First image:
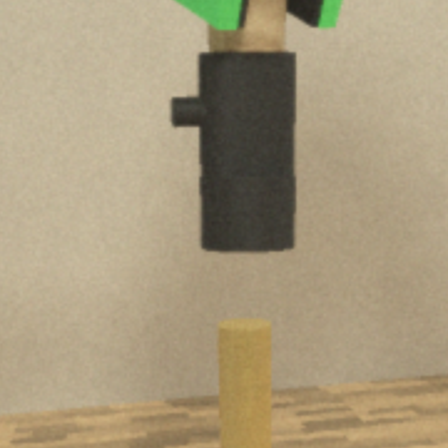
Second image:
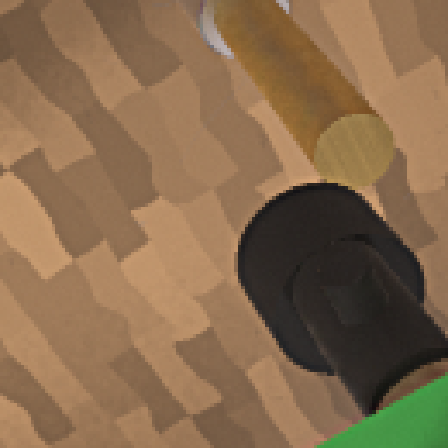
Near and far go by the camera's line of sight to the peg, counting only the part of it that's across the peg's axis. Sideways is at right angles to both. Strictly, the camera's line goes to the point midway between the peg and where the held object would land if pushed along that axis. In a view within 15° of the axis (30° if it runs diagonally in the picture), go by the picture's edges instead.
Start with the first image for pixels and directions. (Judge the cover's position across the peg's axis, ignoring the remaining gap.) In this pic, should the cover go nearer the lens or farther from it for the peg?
Farther

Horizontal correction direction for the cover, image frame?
left

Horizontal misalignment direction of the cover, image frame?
right

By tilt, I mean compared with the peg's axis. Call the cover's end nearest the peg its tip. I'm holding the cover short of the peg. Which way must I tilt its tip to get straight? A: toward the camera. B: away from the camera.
B
